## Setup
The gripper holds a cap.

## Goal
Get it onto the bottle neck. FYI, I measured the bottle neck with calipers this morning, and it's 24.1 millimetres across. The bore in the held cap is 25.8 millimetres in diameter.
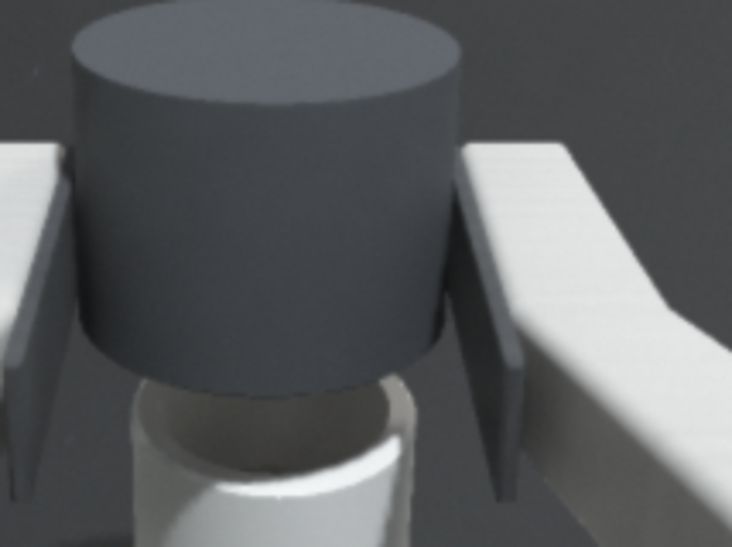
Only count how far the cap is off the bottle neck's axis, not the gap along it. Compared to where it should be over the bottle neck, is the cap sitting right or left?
left
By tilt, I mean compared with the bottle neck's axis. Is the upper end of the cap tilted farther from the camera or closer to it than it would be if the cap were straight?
farther
